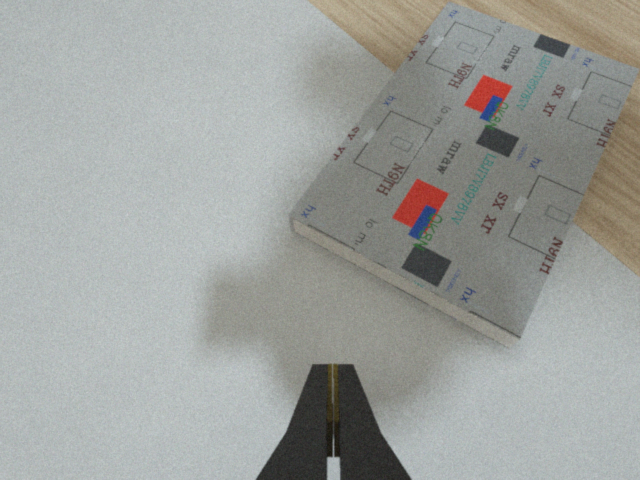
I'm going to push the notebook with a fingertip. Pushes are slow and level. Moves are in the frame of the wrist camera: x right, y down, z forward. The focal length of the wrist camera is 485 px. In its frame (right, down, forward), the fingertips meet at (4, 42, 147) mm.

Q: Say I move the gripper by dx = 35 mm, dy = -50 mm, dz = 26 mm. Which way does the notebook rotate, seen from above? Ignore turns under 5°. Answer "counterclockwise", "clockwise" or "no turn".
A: no turn

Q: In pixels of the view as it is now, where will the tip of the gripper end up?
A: (428, 216)

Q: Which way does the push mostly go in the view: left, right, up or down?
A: up

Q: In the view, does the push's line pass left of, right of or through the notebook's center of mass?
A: Through it

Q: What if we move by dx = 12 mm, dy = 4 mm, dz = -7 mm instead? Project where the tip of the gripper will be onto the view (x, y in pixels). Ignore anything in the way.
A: (374, 399)
